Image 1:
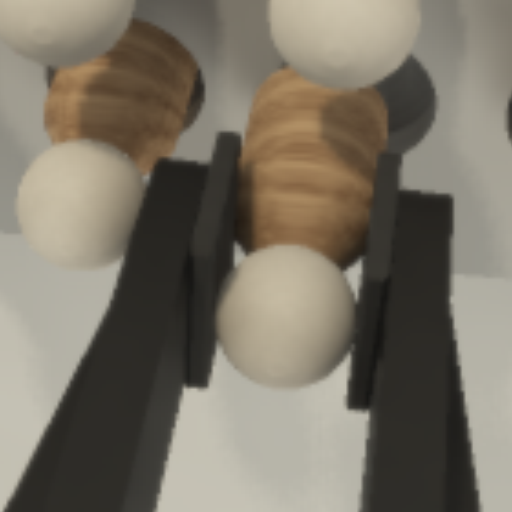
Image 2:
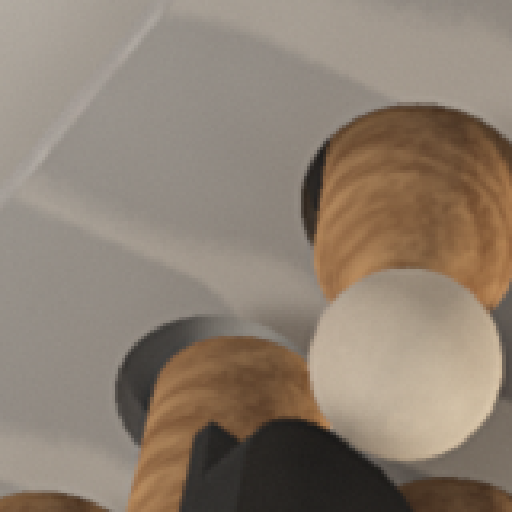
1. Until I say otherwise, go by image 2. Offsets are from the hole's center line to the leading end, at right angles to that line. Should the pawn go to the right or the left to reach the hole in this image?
The left

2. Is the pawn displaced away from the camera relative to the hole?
No
